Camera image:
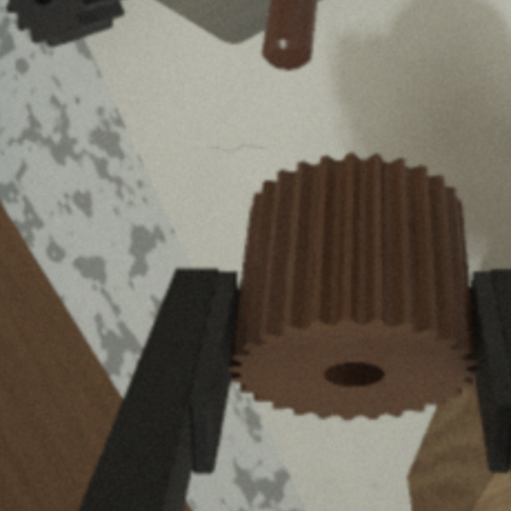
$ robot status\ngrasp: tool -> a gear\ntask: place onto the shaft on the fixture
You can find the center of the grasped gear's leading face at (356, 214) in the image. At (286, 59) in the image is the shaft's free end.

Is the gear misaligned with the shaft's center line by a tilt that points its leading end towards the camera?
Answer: no
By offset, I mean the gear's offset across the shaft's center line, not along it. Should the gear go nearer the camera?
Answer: Yes
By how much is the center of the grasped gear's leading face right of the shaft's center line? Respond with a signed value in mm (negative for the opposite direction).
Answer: 10.5
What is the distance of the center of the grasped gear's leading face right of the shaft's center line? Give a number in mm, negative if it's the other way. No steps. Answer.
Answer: 10.5
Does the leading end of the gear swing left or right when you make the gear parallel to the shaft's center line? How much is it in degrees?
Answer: 1° right
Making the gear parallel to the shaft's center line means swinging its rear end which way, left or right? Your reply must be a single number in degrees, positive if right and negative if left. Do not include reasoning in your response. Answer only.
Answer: -1
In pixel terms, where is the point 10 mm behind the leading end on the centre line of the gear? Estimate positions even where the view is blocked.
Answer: (355, 293)
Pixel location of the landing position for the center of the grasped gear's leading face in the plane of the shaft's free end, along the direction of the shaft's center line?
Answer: (360, 136)
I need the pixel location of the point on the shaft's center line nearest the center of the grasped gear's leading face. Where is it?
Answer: (275, 141)
